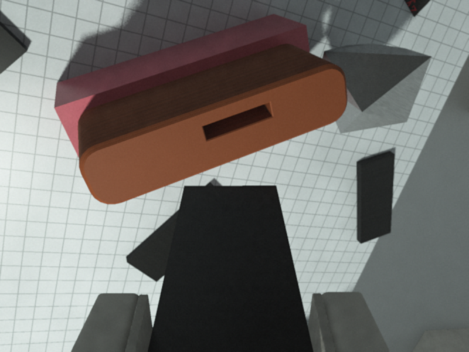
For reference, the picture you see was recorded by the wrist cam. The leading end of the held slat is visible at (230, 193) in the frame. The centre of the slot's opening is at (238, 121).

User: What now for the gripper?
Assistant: Swing the held slat's rear end 18 degrees right and 4 degrees down in the image, pivoting on its tip. Turn it 14 degrees counterclockwise, as seen from its rear end. Shift the held slat 17.6 mm right and 6.6 mm up in the image. Then guide it straight in.
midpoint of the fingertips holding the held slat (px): (230, 335)
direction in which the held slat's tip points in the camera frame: [-0.01, -0.41, 0.91]
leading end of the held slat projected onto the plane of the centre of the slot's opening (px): (197, 141)
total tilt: 19 degrees
